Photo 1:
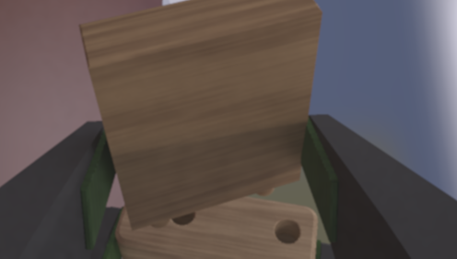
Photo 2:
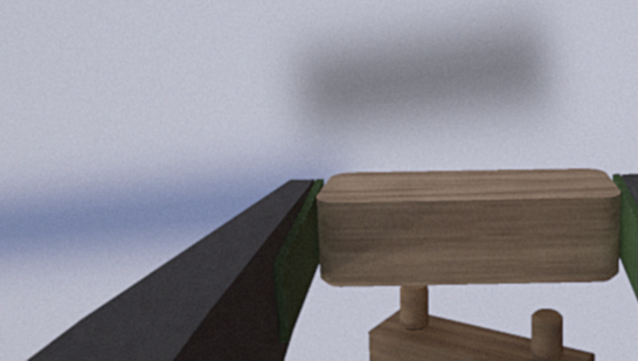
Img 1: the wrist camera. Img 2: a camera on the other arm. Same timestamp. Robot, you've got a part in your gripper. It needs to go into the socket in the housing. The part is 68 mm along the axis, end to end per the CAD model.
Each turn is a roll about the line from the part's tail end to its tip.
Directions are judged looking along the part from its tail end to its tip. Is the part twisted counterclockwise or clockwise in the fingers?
counterclockwise
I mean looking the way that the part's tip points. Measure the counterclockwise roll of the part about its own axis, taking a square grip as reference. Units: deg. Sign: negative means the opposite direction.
16
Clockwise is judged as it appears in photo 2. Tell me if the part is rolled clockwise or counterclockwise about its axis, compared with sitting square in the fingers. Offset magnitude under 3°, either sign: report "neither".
clockwise
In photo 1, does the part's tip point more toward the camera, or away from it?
away
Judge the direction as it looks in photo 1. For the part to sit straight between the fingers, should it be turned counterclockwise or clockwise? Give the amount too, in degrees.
clockwise, 16°
